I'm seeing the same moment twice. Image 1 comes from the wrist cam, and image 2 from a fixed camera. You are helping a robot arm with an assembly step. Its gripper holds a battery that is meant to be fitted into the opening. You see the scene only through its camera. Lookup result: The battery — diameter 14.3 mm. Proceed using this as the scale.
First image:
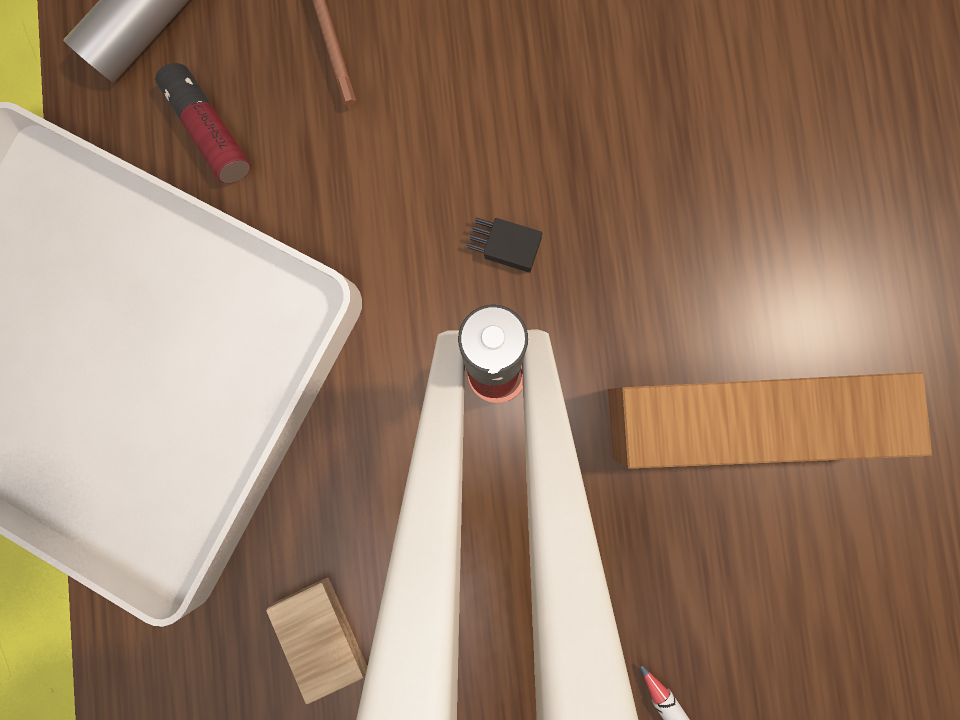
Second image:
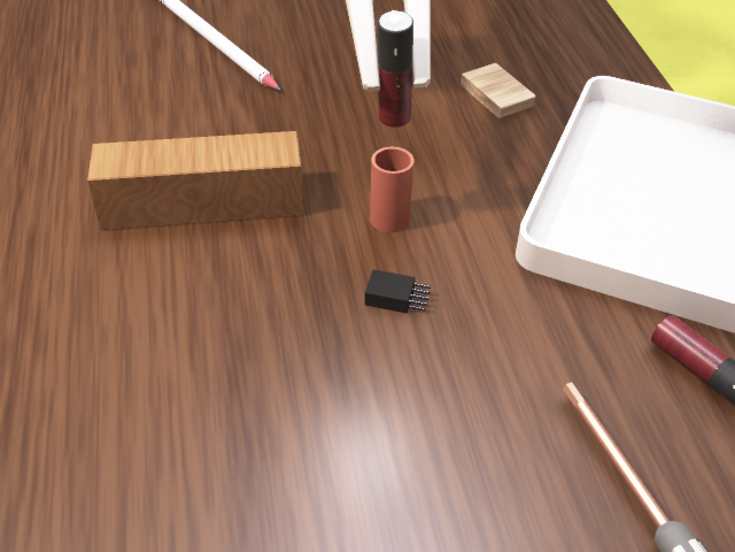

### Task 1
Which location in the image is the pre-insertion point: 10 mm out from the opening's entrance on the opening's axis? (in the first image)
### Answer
(495, 371)
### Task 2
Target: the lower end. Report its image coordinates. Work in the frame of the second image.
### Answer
(394, 116)
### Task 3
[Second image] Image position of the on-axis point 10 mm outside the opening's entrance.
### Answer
(393, 142)
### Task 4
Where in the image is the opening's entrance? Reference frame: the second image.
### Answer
(392, 159)
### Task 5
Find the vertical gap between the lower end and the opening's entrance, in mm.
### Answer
22.9 mm
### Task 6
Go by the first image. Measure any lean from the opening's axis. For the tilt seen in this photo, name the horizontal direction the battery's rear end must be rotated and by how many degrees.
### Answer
Left, 2.4°
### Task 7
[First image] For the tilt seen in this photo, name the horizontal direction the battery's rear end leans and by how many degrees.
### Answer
Right, 2.4°
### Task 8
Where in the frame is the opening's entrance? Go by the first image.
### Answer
(497, 373)
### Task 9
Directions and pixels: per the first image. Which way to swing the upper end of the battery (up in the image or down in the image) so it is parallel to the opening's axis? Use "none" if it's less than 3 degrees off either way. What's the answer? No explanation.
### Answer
down
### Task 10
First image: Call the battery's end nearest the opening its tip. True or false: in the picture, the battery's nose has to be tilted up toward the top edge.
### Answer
True
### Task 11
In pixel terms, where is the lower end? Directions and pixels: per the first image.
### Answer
(493, 373)
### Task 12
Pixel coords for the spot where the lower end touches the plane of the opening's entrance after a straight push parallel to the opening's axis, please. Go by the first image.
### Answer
(496, 376)
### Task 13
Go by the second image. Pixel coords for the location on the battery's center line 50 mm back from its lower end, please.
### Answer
(395, 20)
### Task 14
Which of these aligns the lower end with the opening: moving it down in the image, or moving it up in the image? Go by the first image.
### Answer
up
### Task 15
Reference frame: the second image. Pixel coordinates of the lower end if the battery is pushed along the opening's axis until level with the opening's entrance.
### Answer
(392, 158)
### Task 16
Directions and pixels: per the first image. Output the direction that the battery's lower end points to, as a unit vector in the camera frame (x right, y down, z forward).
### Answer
[0.02, 0.17, 0.99]
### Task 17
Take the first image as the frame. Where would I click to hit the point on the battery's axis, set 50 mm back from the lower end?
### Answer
(493, 338)
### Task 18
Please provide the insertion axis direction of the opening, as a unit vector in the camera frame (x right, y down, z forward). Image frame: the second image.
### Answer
[-0.02, 0.70, 0.71]
